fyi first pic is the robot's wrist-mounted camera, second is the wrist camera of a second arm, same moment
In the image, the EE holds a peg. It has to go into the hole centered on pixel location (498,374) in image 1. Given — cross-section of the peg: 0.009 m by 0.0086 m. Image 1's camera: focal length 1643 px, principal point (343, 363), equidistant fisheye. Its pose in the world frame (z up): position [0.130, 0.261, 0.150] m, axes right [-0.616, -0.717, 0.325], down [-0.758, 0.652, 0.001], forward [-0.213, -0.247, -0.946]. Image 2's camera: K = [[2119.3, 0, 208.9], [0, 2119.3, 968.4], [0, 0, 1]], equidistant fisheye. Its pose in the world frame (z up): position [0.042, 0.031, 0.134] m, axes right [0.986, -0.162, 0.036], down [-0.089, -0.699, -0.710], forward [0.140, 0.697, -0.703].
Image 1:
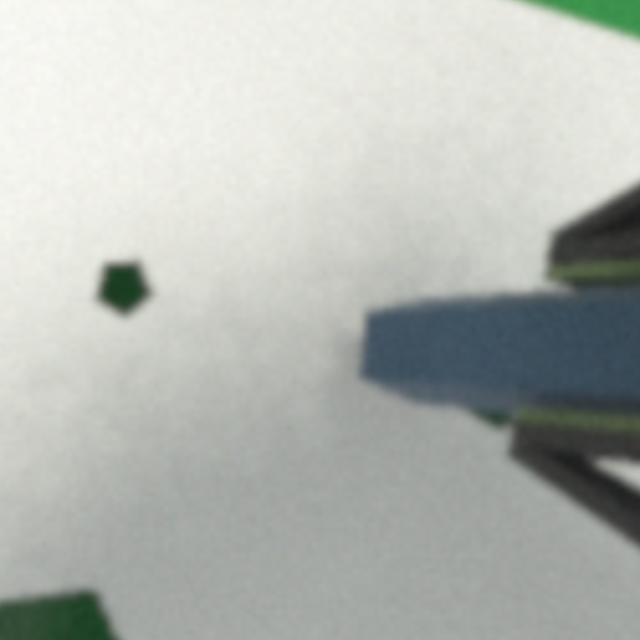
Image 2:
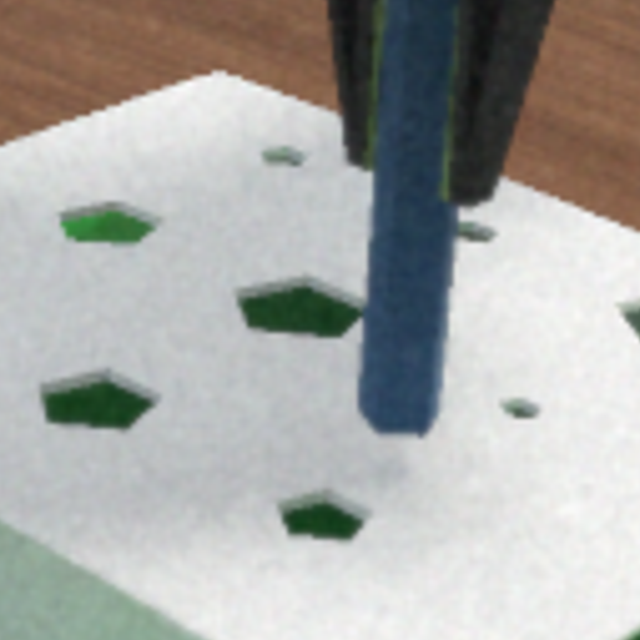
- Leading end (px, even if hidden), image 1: (402, 349)
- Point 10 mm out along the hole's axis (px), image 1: (547, 375)
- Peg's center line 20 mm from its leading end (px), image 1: (500, 350)
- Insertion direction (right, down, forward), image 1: [-0.33, 0.00, 0.95]
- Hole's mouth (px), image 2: (323, 516)
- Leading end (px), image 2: (398, 421)
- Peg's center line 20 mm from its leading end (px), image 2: (413, 253)
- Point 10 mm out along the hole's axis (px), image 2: (329, 434)
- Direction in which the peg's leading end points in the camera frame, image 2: [-0.03, 0.72, 0.70]
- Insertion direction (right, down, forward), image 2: [-0.04, 0.71, 0.70]
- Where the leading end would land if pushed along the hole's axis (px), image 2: (393, 474)
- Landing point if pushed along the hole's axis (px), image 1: (374, 349)

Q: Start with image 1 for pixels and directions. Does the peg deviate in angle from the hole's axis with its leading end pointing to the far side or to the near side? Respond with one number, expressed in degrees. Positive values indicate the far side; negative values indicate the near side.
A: 0

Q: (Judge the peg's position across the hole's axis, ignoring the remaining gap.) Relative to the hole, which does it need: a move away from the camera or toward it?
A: away

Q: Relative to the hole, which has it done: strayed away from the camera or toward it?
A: toward

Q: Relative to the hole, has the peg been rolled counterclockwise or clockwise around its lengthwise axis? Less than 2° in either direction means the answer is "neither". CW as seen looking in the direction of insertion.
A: Counterclockwise
